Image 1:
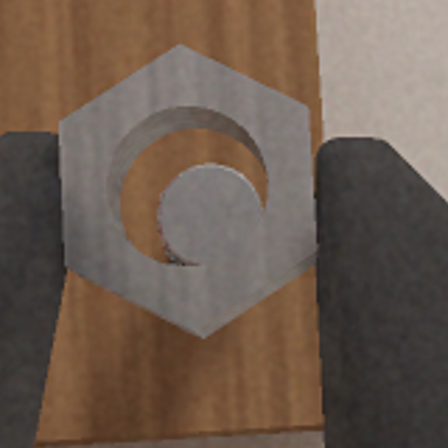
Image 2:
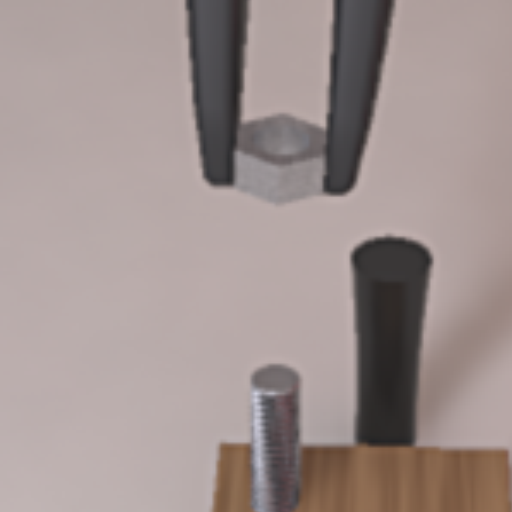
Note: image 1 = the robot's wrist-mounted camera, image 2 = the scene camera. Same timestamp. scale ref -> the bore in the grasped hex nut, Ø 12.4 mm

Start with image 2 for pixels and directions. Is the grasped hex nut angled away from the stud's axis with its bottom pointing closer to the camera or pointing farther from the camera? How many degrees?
1.0 degrees farther
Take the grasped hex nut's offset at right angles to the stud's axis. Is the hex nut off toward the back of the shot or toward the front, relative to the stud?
Toward the back
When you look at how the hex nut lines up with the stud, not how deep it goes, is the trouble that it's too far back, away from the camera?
Yes
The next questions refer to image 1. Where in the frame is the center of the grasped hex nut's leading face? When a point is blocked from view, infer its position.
(195, 203)
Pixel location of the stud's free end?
(210, 215)
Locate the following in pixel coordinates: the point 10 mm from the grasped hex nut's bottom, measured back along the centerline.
(187, 186)
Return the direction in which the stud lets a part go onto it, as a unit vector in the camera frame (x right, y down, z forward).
[-0.02, 0.13, 0.99]
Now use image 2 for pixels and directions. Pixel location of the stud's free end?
(275, 378)
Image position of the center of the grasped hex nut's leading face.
(279, 178)
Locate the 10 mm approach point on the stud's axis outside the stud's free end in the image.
(275, 343)
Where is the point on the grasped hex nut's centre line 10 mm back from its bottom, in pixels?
(281, 140)
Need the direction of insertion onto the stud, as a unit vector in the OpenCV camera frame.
[-0.06, 0.83, 0.56]
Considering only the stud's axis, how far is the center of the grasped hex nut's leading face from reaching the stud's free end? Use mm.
51.4 mm
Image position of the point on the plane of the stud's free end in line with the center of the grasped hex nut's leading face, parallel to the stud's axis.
(278, 366)
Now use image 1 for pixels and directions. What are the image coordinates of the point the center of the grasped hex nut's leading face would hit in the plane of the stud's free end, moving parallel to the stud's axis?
(207, 258)
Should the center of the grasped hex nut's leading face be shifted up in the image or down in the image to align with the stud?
Up
